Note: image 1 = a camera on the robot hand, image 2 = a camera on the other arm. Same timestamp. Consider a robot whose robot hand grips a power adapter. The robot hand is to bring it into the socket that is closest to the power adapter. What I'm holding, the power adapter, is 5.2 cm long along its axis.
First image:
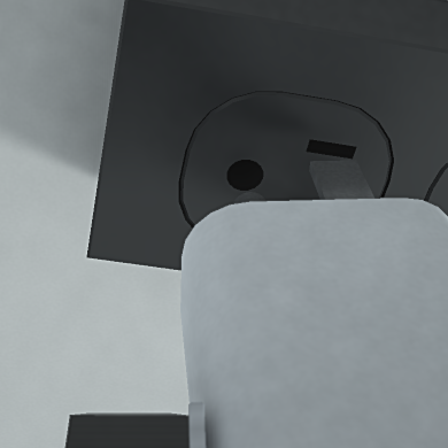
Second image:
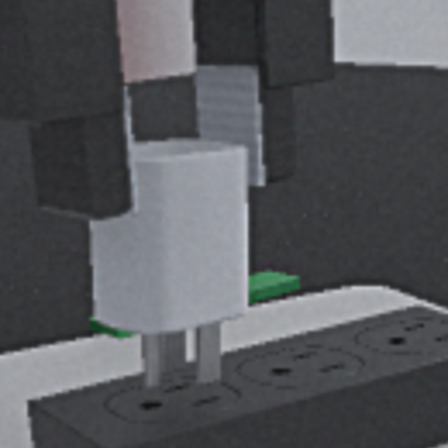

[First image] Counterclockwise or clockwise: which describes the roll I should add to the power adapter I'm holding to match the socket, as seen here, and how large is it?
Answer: Clockwise, 9°.

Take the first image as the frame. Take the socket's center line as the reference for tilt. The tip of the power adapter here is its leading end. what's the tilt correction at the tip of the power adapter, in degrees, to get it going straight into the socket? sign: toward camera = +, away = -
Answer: -2°

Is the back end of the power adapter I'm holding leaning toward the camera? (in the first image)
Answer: No.

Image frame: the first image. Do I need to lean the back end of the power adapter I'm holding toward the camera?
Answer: Yes.

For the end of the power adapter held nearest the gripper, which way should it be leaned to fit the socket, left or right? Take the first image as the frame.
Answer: left

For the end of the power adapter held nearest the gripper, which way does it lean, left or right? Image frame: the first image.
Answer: right

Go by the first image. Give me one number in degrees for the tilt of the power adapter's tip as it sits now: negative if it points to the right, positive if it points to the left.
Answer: +3°

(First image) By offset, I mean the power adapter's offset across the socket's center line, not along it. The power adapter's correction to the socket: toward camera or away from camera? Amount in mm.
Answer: Toward camera, 0.8 mm.

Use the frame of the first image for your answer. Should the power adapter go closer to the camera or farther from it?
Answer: Closer

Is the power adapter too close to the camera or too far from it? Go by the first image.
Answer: Too far
